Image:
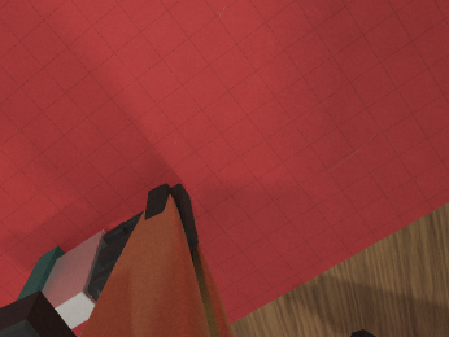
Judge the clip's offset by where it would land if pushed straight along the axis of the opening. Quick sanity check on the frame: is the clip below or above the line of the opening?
Above
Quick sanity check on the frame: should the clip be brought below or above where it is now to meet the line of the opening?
Below
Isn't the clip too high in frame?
Yes
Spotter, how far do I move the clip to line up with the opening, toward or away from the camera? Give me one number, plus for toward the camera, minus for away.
-1.8 mm
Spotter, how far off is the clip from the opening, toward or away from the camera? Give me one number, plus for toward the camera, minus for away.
+1.8 mm
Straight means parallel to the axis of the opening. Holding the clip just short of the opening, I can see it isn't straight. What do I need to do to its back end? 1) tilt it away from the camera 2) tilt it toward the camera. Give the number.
2
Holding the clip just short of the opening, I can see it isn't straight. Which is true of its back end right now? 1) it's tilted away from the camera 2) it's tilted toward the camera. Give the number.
1
